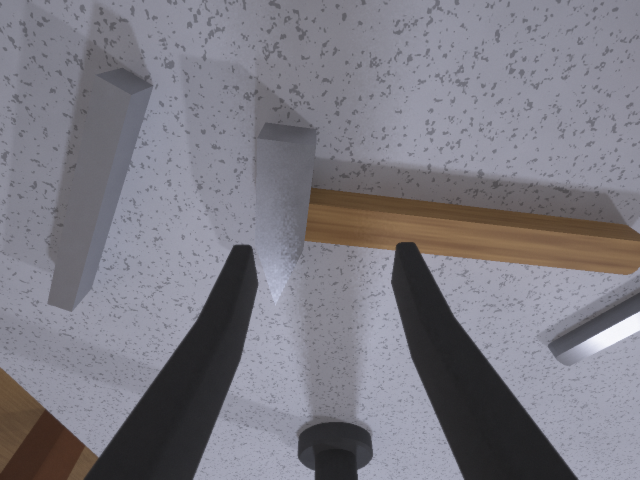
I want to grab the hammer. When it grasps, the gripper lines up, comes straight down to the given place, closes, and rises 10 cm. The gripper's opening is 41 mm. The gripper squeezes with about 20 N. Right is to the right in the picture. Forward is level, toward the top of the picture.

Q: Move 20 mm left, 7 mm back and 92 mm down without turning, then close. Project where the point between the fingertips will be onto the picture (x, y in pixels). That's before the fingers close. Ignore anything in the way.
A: [286, 169]

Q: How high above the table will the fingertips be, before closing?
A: 25 mm

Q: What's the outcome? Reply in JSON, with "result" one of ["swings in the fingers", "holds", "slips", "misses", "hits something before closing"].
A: {"result": "swings in the fingers"}

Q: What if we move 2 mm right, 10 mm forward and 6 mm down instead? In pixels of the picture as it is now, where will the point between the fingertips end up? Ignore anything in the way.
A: [329, 227]

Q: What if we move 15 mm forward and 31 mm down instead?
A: [323, 175]
